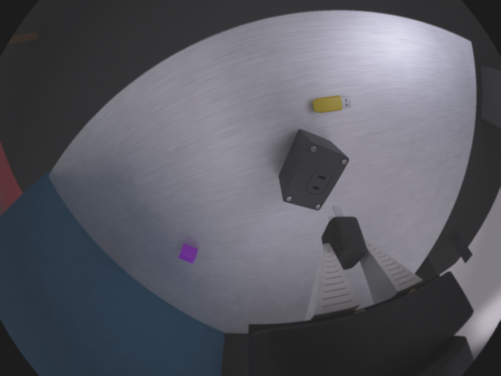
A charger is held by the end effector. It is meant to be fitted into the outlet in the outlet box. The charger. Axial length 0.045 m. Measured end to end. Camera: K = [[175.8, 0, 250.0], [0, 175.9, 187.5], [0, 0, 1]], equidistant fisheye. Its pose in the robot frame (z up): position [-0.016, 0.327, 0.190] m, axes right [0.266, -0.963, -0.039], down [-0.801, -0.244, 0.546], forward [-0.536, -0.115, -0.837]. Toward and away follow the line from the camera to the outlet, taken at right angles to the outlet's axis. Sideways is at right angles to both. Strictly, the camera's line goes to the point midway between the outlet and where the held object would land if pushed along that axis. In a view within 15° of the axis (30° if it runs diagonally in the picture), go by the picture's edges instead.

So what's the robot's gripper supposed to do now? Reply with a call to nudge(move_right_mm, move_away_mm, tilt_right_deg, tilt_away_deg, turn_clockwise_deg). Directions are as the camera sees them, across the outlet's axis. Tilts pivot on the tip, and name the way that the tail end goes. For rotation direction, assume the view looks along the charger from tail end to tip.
nudge(-0.3, -0.4, 7, -5, 18)
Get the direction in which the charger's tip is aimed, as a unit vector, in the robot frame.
[0.15, -0.01, -0.99]
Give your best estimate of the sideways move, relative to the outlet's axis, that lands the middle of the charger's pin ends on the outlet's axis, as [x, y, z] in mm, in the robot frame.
[0.0, 0.5, 0.0]
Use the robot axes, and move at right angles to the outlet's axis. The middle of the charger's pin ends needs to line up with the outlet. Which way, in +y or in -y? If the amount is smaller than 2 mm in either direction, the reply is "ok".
ok
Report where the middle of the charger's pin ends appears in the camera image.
[333, 211]
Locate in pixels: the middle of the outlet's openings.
[318, 182]
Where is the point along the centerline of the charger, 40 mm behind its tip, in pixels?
[345, 256]
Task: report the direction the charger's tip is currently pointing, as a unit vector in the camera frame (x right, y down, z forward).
[0.09, -0.66, 0.75]
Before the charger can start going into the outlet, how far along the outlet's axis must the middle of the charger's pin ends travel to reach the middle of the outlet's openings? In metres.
0.0431 m
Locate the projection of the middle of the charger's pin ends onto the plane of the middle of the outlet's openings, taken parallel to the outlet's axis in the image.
[319, 182]
